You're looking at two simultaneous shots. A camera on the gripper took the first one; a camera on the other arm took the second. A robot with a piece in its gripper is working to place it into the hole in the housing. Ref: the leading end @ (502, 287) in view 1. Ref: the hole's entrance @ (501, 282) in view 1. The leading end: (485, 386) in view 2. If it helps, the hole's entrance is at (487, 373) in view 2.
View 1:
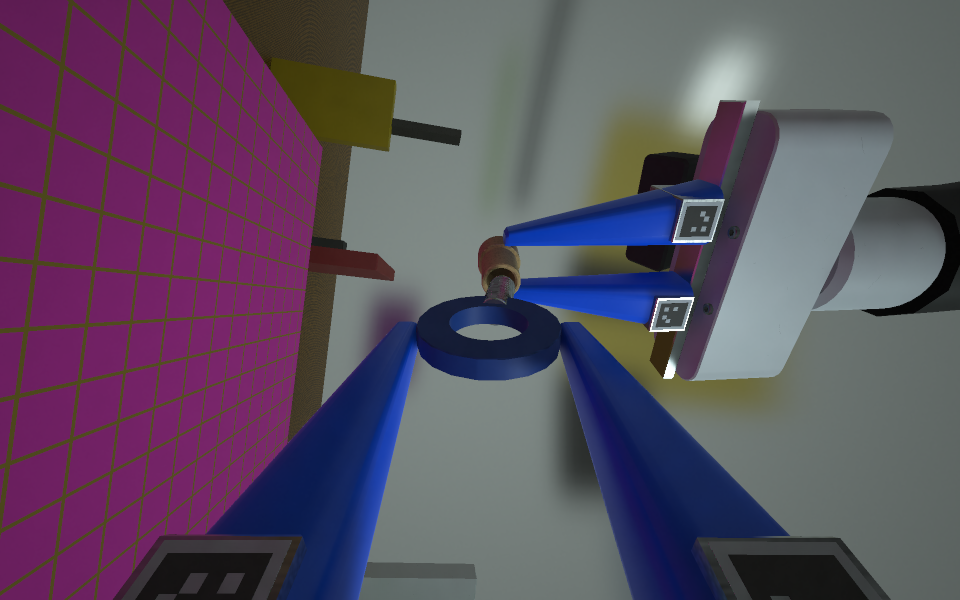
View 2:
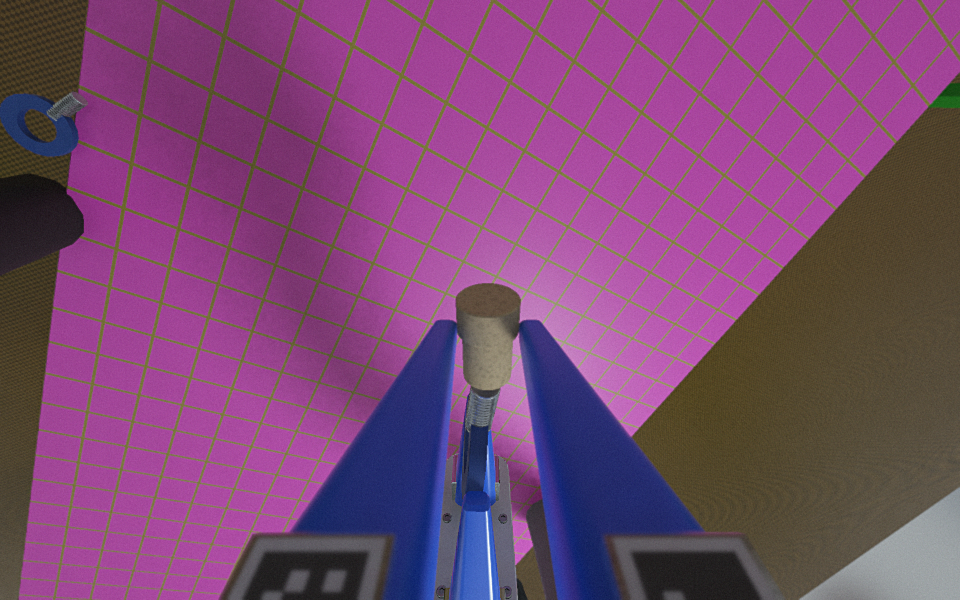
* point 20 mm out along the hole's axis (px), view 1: (503, 307)
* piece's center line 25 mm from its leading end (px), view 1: (493, 314)
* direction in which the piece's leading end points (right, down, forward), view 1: [0.16, -0.37, 0.92]
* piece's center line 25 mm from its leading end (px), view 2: (477, 426)
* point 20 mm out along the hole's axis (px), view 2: (486, 416)
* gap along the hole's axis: 5 mm
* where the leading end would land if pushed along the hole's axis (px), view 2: (486, 374)
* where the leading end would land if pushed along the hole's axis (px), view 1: (501, 281)
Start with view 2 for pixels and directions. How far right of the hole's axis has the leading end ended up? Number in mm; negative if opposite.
0
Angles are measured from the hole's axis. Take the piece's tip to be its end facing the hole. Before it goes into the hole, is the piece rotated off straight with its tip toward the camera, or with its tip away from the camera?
It's rotated with its tip toward the camera.
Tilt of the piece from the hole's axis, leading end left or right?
right
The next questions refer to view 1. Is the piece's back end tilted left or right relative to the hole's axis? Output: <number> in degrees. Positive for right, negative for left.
-8.1
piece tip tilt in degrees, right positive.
8.1
